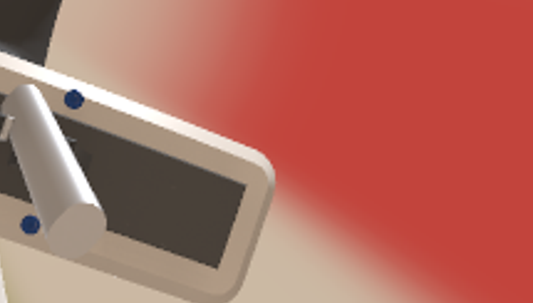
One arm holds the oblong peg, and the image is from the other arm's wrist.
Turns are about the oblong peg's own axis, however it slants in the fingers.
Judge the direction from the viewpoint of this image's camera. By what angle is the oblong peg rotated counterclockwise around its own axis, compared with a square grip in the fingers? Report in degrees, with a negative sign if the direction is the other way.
-20
